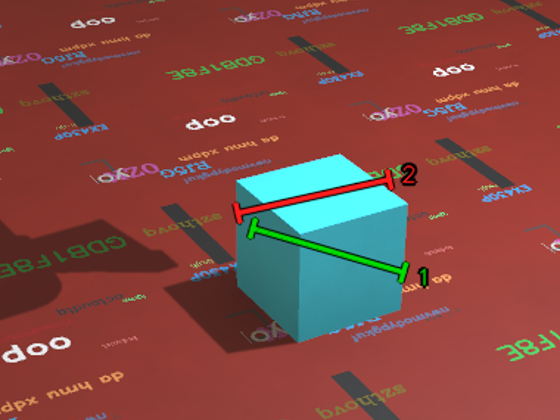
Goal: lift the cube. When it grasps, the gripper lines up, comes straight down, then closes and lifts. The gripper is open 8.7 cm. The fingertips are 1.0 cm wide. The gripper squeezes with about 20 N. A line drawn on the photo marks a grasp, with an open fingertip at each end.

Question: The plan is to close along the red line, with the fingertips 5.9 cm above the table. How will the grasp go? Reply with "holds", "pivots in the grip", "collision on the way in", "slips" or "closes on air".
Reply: holds
